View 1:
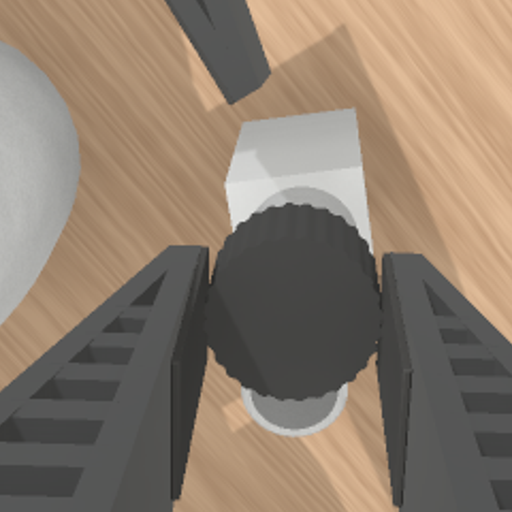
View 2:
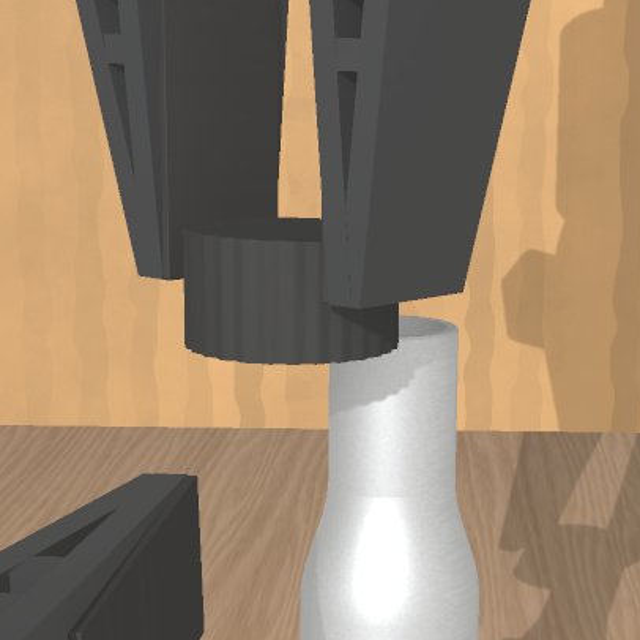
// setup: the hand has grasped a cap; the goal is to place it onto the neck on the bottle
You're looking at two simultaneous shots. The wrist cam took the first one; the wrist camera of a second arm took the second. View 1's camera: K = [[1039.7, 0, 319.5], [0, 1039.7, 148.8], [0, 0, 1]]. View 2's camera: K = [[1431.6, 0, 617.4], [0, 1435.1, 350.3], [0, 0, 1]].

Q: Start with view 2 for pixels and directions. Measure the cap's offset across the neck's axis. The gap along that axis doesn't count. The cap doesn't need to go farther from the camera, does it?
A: Yes, it does.
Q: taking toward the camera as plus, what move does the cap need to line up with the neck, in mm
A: -12.1 mm
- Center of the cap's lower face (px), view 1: [295, 280]
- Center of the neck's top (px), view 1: [294, 390]
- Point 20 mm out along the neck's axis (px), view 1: [289, 476]
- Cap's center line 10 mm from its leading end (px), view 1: [293, 313]
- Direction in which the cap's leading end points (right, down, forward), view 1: [0.00, -0.28, 0.96]
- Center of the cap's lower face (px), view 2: [293, 343]
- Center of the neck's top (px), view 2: [394, 325]
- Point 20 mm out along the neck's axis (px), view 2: [397, 147]
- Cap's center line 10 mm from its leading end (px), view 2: [293, 247]
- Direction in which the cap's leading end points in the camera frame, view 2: [-0.04, 0.98, 0.19]
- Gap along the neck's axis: 0.1 mm
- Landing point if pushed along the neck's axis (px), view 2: [293, 345]
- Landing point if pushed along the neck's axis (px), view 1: [295, 280]
